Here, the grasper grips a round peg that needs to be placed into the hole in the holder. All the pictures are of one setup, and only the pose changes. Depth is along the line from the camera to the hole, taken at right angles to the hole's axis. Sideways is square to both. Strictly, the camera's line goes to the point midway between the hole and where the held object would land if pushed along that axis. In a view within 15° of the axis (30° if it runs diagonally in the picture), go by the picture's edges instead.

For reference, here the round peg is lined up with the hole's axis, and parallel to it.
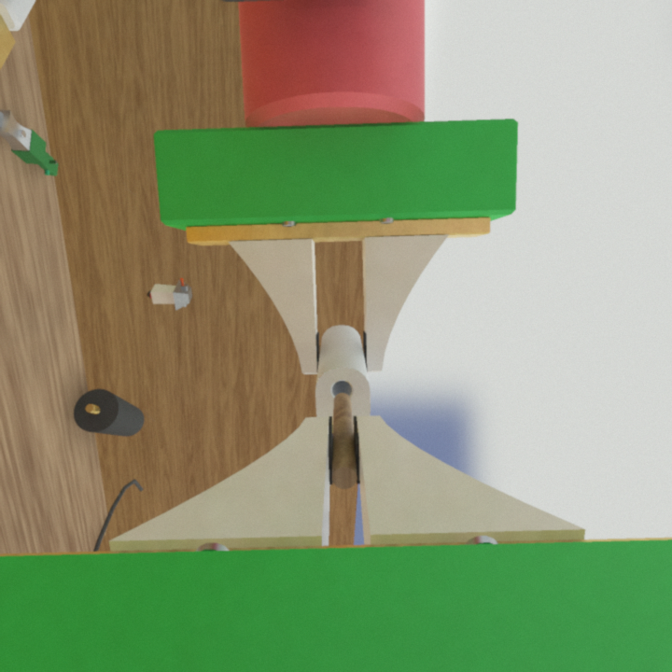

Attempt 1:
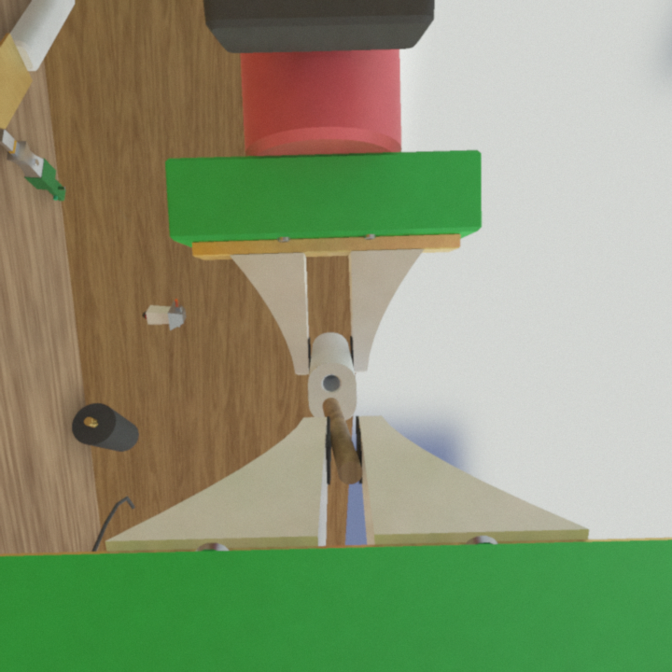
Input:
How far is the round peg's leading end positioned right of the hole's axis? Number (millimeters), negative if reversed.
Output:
-0.5
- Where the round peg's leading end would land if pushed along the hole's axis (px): [329, 379]
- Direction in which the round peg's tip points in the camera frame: [-0.11, -0.19, 0.98]

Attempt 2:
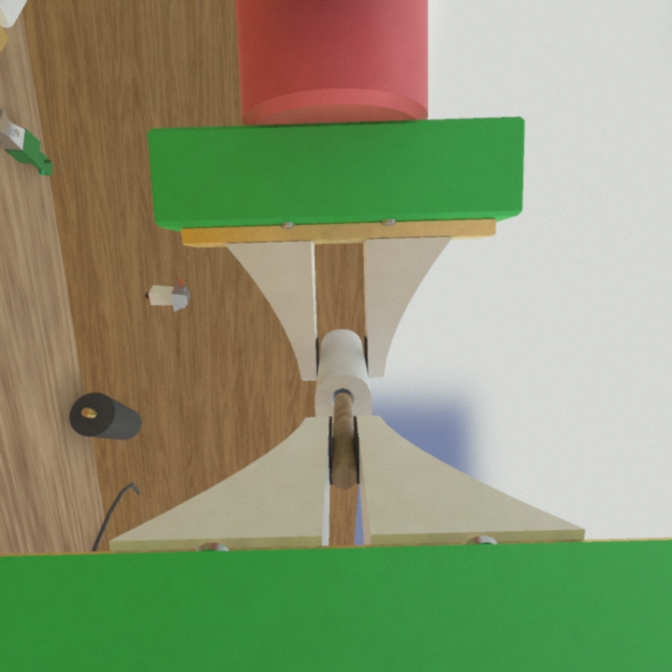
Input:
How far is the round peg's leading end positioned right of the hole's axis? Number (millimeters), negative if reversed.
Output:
0.0
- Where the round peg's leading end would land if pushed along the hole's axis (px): [342, 397]
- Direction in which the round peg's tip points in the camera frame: [0.01, -0.26, 0.97]

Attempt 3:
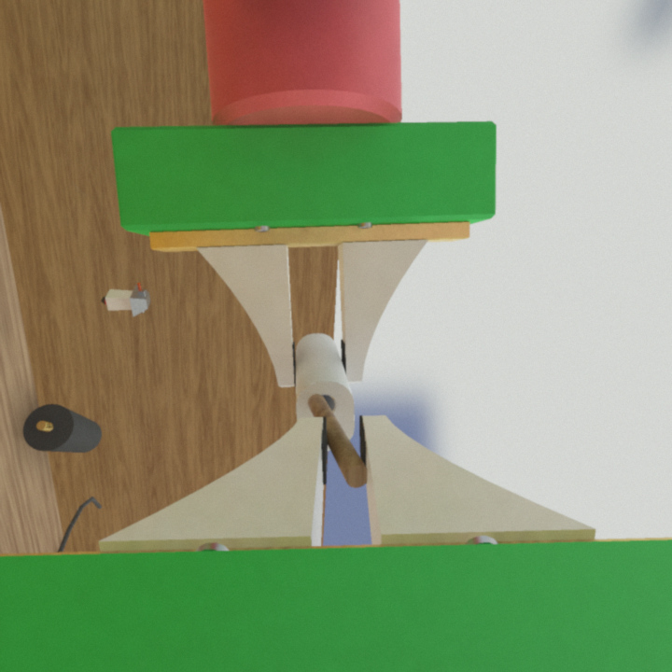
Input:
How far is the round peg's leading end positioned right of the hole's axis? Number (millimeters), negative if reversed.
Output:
-2.3
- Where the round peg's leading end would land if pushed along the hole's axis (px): [316, 401]
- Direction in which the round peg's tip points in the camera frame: [-0.25, -0.24, 0.94]

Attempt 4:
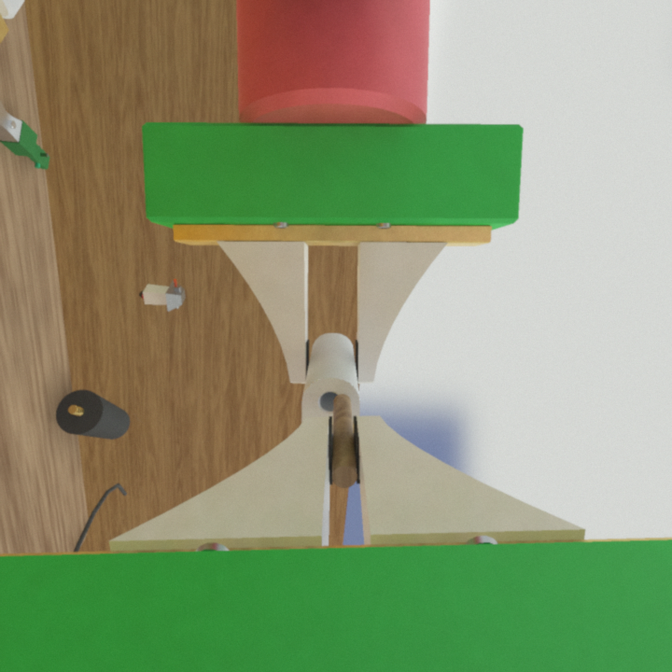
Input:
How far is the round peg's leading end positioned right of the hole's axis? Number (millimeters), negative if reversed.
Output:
3.6
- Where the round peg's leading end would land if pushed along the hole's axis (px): [342, 401]
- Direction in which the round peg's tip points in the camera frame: [0.00, -0.24, 0.97]

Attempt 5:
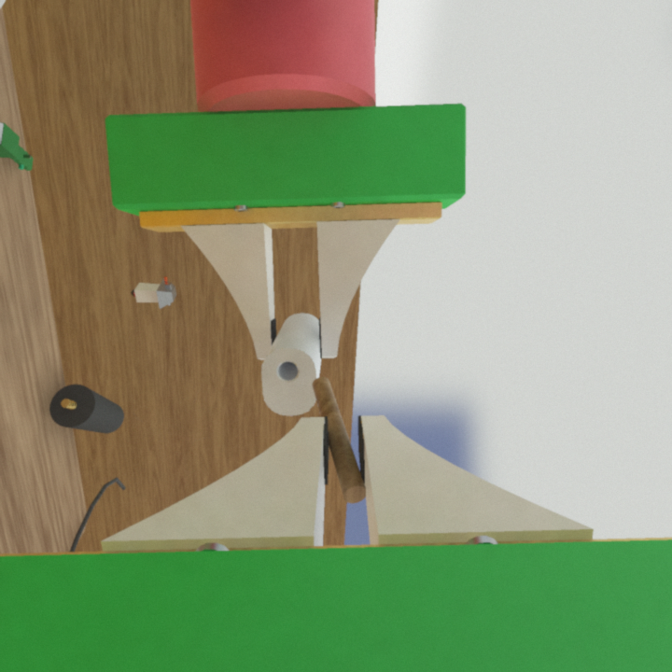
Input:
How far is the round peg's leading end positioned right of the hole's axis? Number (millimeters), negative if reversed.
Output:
10.5
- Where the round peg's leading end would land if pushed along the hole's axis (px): [322, 372]
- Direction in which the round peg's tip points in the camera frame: [-0.21, -0.48, 0.85]

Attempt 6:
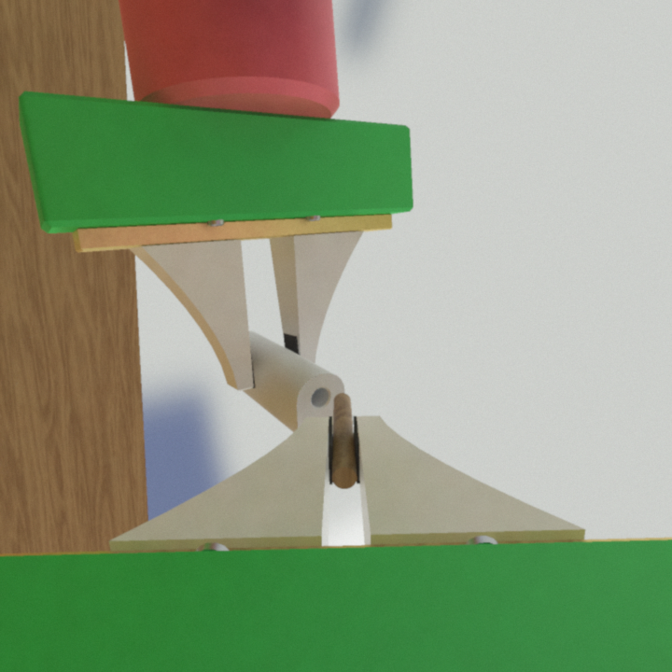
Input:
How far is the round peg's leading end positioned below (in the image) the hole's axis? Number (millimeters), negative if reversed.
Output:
-2.6
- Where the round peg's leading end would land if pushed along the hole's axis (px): [332, 395]
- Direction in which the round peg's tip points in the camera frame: [0.00, -0.25, 0.97]
